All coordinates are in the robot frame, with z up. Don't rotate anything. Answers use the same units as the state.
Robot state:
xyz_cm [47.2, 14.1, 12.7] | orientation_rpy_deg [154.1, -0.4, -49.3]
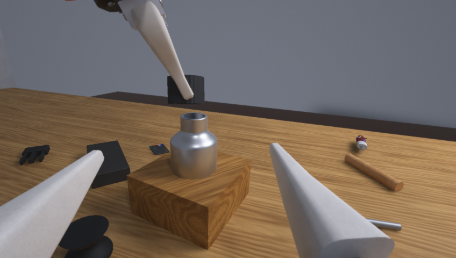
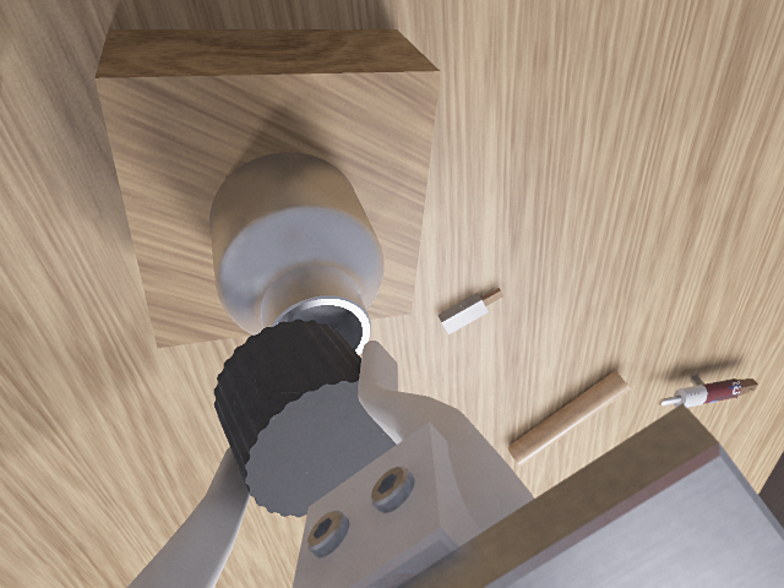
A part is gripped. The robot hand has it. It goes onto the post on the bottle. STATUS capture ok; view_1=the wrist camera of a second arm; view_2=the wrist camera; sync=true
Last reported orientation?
[154.1, -0.4, -49.3]
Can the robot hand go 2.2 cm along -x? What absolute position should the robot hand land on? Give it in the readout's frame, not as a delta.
[45.0, 14.1, 12.7]
